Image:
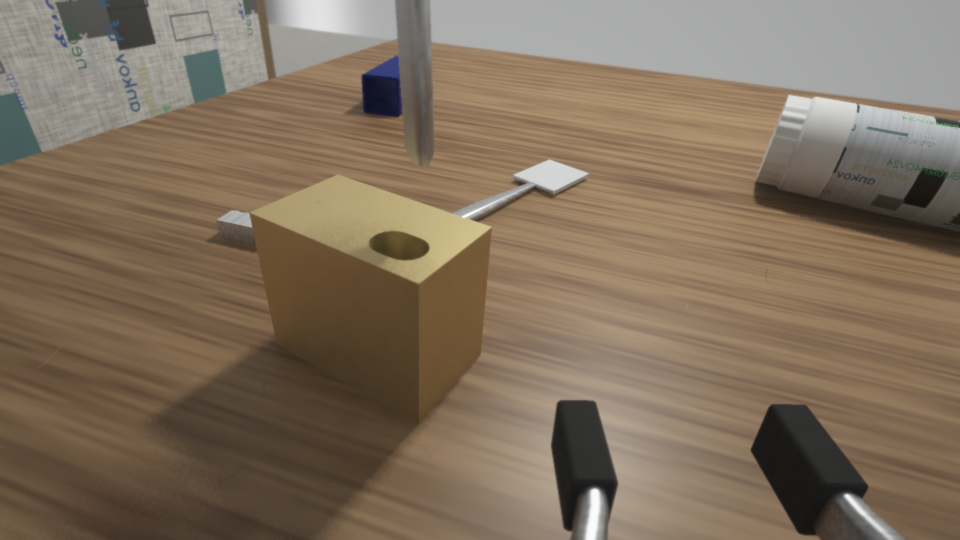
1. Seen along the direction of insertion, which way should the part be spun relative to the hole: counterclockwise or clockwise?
It should be spun counterclockwise.
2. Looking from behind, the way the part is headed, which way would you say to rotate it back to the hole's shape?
Counterclockwise.
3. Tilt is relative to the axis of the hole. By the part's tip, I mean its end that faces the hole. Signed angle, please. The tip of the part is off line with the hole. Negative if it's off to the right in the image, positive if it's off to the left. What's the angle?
-3°
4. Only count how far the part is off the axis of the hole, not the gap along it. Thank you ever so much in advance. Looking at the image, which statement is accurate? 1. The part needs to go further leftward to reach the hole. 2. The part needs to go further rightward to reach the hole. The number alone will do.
1
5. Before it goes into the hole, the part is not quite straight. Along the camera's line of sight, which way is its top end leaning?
Away from the camera
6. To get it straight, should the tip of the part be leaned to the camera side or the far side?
Lean it 2° to the far side.
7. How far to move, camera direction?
11 mm toward the camera.
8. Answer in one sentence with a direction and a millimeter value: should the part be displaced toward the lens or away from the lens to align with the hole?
It should be displaced 11 mm toward the lens.
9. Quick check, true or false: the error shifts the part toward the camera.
False
